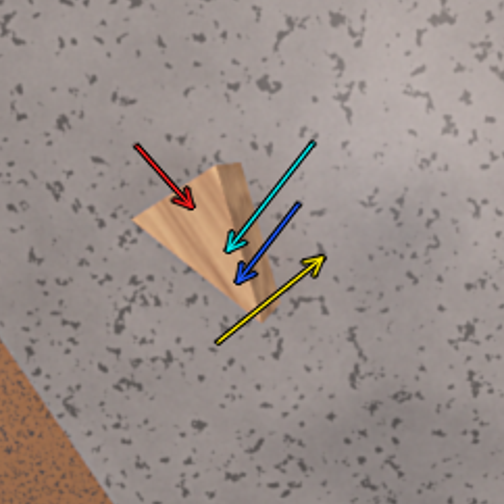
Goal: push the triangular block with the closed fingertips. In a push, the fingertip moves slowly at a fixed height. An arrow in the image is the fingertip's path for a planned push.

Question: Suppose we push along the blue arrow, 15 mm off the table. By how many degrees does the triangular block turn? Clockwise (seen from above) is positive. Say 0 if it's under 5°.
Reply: 38
